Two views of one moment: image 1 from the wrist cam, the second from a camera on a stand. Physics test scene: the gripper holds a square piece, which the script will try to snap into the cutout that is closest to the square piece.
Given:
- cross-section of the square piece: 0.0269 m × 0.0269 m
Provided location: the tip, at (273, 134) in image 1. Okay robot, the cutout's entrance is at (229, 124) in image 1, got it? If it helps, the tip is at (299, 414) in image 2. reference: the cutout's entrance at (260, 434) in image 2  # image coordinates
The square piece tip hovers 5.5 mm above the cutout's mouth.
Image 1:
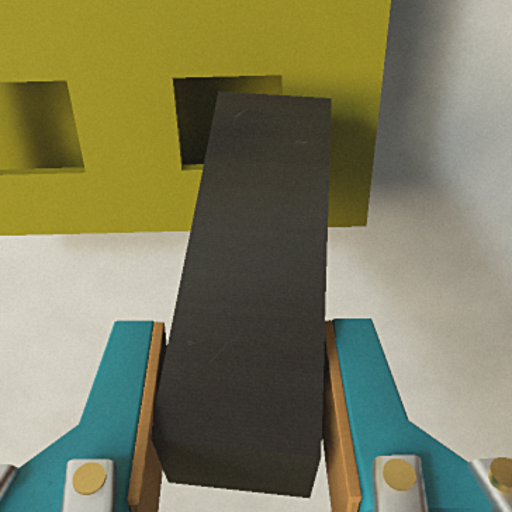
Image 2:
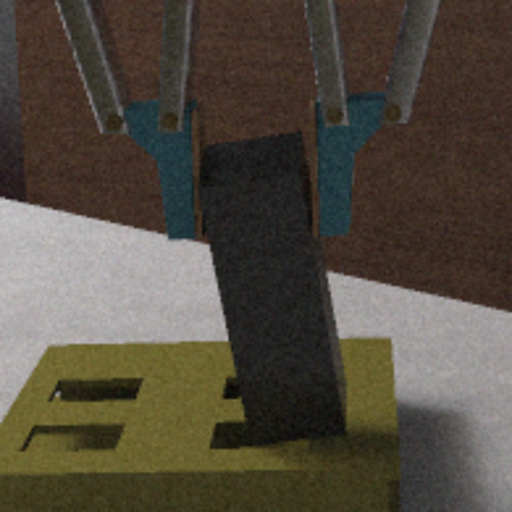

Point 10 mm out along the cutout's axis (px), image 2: (259, 400)

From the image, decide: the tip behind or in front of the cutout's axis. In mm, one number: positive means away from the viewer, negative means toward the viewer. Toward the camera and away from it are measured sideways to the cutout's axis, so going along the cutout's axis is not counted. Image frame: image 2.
0

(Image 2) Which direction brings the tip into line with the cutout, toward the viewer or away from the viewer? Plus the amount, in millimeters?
0 mm

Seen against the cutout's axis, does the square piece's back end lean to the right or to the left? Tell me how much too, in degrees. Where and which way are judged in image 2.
Left, 8°

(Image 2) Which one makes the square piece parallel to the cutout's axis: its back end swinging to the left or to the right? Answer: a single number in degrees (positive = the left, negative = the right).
-8
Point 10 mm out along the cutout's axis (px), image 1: (229, 144)
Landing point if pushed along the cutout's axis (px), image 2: (300, 433)

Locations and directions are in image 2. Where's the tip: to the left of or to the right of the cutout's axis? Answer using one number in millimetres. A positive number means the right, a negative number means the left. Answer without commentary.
11

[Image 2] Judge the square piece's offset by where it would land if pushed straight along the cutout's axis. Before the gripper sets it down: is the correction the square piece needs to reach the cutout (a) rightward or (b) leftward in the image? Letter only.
b
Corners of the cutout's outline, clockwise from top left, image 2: (215, 422), (310, 420), (308, 447), (209, 448)

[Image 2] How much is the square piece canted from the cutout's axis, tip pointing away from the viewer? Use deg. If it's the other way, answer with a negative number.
16

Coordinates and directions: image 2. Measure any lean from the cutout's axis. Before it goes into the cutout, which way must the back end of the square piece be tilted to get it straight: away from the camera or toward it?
The back end must be tilted 16° away from the camera.
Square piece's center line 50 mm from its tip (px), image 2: (269, 260)
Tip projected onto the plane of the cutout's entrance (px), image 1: (272, 123)
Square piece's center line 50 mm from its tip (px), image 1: (254, 310)
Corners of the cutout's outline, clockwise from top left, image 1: (172, 77), (282, 74), (281, 167), (181, 170)

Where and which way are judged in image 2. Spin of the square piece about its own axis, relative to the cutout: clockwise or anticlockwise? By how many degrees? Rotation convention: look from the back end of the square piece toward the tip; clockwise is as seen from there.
Clockwise, 1°

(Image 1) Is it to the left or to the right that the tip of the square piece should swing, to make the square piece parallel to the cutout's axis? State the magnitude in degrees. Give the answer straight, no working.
Left, 7°

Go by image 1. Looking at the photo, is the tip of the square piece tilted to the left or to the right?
To the right.
